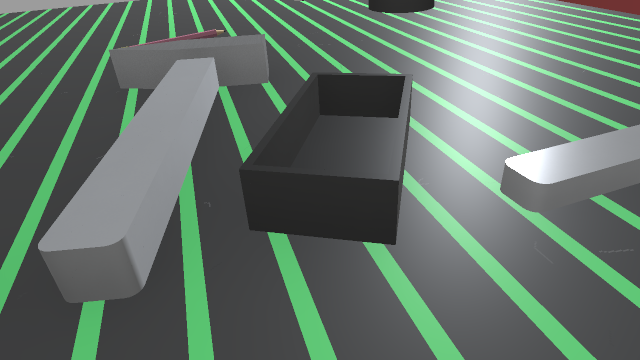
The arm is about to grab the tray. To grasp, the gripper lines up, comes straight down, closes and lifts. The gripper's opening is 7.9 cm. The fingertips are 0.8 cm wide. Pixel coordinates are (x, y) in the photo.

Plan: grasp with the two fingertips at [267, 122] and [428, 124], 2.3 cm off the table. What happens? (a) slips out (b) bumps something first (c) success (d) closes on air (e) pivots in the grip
c
